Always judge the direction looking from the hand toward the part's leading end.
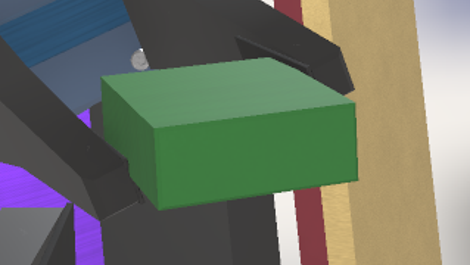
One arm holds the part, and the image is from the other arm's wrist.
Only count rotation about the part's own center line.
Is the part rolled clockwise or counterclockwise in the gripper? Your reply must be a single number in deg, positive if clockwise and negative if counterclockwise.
-19

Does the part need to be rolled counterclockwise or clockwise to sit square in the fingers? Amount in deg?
Clockwise, 19°
